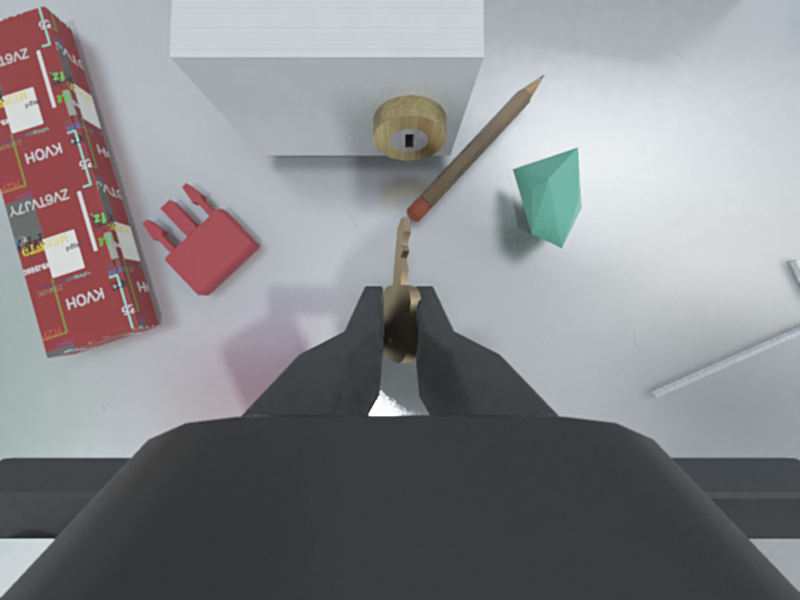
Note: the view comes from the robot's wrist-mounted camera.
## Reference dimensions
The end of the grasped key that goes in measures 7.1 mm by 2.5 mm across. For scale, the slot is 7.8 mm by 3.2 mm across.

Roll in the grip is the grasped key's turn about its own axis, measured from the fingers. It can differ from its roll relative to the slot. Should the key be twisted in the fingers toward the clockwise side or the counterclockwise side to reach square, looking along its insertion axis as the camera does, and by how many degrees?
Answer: the counterclockwise side, 25 degrees
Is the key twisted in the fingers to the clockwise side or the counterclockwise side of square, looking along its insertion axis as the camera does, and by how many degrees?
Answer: the clockwise side, 25 degrees
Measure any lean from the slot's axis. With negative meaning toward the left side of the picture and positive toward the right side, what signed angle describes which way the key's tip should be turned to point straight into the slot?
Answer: -5°
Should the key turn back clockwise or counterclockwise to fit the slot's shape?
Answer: counterclockwise
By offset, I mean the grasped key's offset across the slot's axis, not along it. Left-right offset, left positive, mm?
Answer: 1.5 mm
